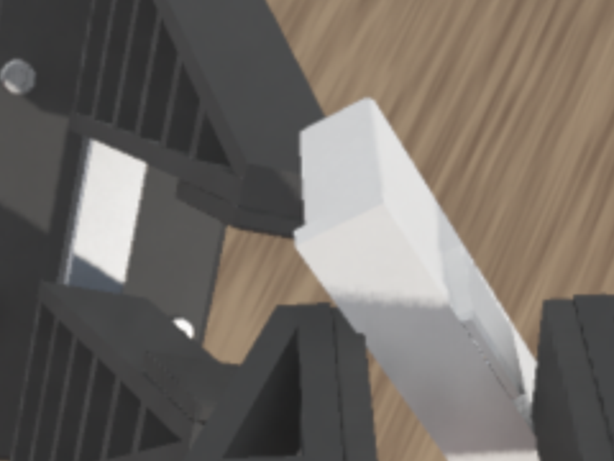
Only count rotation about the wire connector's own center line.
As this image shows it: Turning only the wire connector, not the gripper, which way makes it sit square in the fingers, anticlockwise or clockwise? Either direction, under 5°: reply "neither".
Clockwise
